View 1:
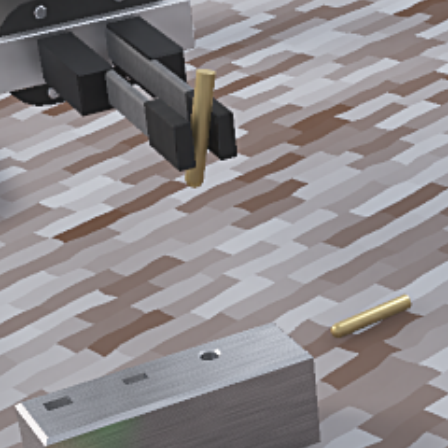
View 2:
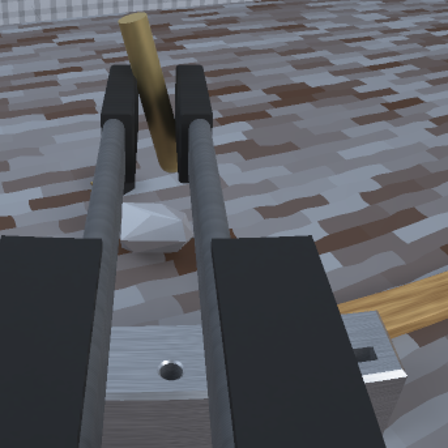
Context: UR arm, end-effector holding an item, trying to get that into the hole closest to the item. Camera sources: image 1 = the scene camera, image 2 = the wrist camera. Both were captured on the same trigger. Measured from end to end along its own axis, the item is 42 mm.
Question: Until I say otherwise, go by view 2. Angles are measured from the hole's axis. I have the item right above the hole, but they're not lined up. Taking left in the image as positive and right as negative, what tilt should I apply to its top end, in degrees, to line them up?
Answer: -14.1°

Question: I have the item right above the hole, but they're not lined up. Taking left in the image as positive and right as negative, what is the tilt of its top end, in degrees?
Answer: 14.1°

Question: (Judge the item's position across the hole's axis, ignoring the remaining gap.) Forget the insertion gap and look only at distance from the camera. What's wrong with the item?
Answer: Too far from the camera.

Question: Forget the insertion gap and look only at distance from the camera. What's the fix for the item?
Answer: Move it toward the camera.

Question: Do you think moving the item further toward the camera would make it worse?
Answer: No
